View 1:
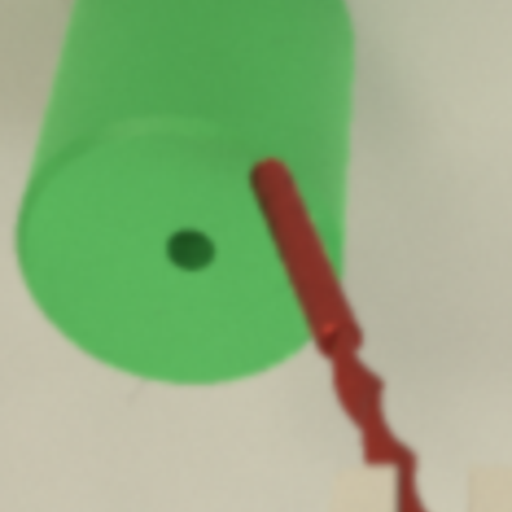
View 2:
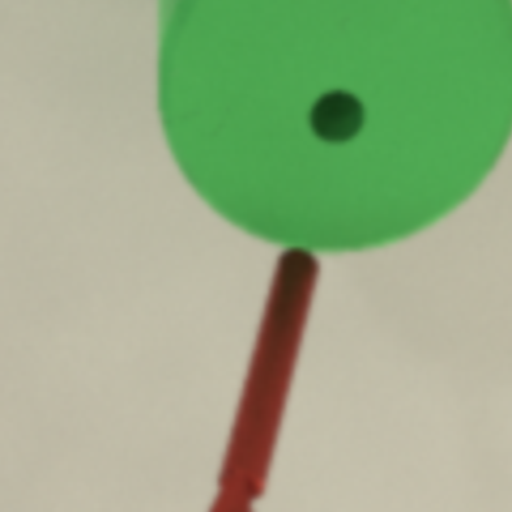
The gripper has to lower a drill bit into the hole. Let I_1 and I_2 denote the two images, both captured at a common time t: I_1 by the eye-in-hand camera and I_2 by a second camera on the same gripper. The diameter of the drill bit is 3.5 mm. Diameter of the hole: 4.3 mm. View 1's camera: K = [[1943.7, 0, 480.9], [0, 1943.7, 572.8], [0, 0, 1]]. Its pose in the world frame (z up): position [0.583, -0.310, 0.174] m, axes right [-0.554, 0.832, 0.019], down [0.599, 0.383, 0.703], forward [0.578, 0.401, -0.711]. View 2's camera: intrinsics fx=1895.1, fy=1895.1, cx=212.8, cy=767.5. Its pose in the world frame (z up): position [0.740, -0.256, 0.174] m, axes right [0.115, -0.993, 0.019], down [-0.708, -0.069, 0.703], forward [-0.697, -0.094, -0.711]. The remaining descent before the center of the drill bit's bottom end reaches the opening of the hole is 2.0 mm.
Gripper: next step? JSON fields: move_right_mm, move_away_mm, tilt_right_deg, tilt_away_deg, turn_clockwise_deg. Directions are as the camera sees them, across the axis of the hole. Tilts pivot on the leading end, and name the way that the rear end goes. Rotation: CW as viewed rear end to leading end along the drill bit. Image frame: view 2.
{"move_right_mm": 4.3, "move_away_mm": -10.6, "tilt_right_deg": 14, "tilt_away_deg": -8, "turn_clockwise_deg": 0}
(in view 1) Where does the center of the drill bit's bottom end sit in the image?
(268, 175)
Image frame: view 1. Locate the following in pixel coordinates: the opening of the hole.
(190, 250)
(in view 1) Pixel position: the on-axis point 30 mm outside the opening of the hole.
(154, 487)
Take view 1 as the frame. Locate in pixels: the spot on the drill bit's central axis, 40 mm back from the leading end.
(394, 467)
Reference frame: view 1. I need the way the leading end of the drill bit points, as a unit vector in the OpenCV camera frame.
[-0.29, -0.63, 0.72]
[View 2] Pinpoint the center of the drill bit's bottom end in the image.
(299, 262)
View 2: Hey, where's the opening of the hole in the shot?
(337, 117)
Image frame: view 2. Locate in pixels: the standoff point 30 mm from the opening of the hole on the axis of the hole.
(367, 329)
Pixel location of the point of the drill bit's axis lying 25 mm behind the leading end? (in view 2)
(240, 488)
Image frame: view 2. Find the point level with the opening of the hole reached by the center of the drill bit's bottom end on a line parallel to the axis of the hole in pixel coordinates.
(297, 249)
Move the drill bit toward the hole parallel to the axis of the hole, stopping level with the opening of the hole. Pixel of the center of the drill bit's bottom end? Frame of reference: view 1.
(270, 161)
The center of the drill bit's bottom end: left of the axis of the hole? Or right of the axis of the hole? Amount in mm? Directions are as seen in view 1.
Right, 5.6 mm
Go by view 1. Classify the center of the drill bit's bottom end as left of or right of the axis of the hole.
Right
